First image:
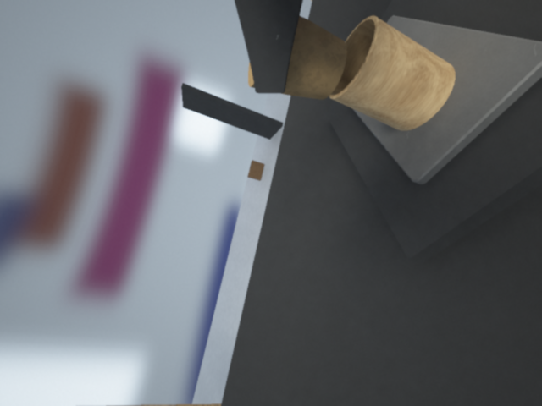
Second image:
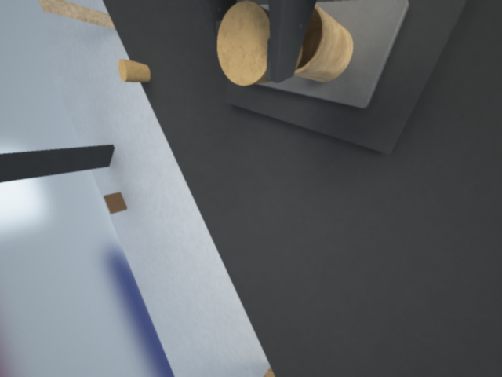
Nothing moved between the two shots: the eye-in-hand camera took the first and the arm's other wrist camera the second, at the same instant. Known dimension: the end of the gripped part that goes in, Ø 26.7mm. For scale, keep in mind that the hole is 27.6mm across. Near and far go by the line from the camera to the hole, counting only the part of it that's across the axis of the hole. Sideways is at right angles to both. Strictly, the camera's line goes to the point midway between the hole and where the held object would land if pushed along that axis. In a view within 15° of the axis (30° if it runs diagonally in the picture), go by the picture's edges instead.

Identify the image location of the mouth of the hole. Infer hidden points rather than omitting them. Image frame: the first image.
(348, 59)

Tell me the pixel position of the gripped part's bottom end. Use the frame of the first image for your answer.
(329, 71)

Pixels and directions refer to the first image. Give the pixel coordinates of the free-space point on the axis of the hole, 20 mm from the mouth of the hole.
(305, 36)

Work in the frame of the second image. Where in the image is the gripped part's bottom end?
(281, 53)

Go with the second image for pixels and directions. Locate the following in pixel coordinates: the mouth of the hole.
(295, 39)

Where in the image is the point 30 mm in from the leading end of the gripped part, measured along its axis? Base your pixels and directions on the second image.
(246, 47)

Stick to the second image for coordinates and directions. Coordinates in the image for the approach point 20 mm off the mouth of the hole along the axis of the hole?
(272, 27)

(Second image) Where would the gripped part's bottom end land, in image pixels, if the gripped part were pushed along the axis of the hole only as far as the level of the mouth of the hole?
(284, 54)

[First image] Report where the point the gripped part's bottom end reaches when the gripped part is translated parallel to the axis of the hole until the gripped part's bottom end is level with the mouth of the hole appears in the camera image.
(336, 74)

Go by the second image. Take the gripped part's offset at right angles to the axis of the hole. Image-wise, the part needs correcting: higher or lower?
Higher

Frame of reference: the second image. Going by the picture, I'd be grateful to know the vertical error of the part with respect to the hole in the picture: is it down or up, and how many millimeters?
Down, 7.7 mm

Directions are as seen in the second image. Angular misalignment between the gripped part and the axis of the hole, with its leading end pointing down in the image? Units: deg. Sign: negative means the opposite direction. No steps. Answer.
-4

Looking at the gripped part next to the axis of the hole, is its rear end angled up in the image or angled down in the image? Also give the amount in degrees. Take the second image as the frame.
Down, 4 degrees

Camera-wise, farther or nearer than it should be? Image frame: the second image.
Farther

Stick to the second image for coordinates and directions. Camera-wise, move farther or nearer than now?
Nearer

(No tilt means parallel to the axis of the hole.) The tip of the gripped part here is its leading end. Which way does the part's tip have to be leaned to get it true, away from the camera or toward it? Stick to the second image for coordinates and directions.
Toward

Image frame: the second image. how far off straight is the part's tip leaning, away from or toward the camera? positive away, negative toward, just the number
+8°

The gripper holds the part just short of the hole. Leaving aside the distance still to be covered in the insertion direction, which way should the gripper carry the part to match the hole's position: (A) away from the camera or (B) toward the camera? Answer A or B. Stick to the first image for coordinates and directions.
B

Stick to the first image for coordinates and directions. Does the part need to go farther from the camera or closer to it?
Closer to the camera, by 5.1 mm.
